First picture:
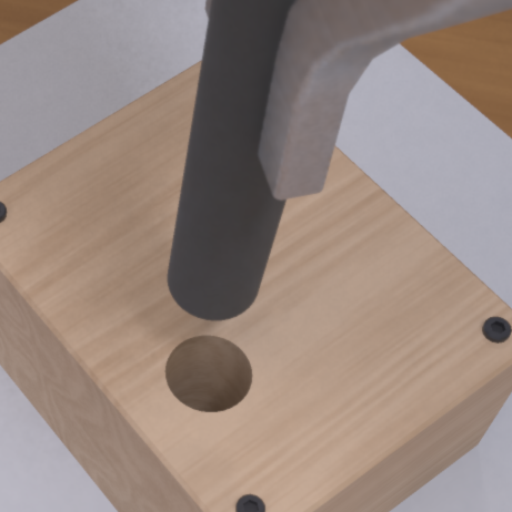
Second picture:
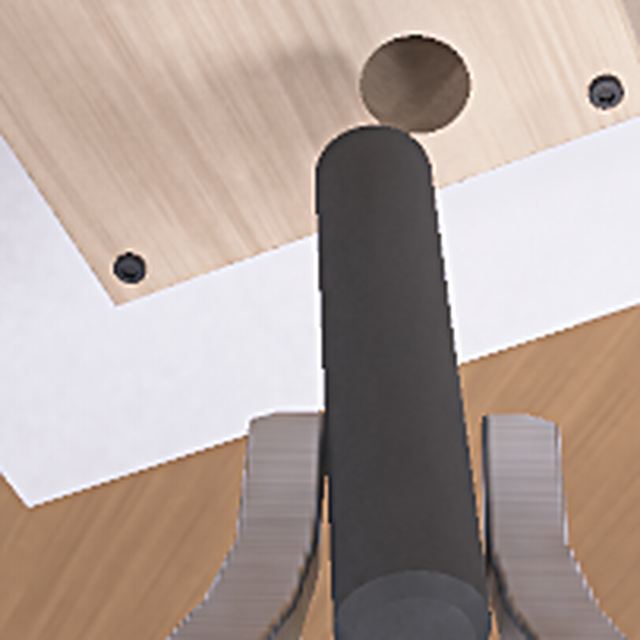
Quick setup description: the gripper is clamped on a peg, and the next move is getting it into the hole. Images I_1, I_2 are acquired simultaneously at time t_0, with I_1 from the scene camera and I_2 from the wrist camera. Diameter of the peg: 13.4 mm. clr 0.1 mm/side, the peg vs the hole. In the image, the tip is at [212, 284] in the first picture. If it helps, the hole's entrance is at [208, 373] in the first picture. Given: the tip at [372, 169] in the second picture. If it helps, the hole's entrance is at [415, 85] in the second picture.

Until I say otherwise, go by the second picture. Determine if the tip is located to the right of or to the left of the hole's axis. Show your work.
Tip at [372, 169], hole at [415, 85]
Gap along the axis ≈ 19.7 mm
Pushed straight in, it lands at [376, 83]
Its miss has a component of 38.5 px left
Scale that way ≈ 8.14 px/mm
Offset = 38.5 / 8.14 = 4.7 mm
Final answer: left
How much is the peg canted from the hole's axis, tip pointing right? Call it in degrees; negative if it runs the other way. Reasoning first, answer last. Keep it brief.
Tip at [372, 169]
50 mm back along its center line: [397, 453]
If it were straight, that would be at [359, 455]
The difference has a component of 37.8 px right
At about 10.68 px/mm, that's 37.8 / 10.68 = 3.5 mm
Its tail end leans asin(3.5 / 50) = 4° that way, so its tip points left
Final answer: -4
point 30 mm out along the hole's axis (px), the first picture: [226, 274]
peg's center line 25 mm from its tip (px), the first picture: [232, 196]
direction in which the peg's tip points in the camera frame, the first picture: [0.04, 0.45, 0.89]
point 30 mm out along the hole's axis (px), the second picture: [413, 221]
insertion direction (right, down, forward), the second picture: [0.01, -0.67, 0.74]
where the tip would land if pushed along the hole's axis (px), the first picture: [201, 347]
